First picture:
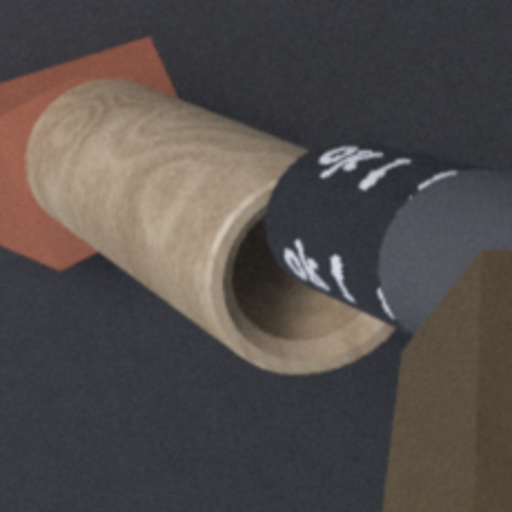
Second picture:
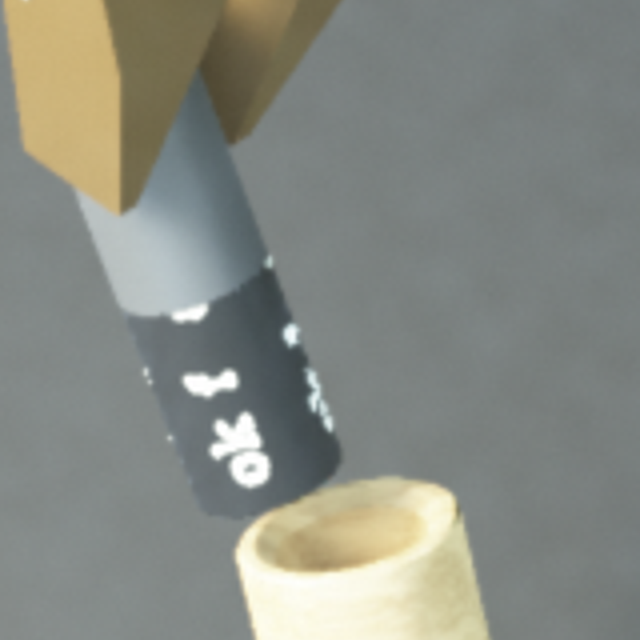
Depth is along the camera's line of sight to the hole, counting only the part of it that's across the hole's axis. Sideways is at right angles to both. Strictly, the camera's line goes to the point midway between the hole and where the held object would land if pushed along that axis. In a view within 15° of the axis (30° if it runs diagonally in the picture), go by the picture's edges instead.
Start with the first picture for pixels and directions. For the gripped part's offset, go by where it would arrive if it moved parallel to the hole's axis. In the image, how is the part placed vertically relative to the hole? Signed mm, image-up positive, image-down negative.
+5.8 mm
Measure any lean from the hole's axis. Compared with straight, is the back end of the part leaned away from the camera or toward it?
Toward the camera
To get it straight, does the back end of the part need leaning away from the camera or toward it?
Away from the camera
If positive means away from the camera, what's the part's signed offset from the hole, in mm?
-3.8 mm
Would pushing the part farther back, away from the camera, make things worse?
No
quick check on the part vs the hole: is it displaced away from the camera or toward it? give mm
toward the camera, 3.8 mm
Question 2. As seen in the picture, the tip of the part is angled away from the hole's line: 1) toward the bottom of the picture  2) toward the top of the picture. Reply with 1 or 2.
1
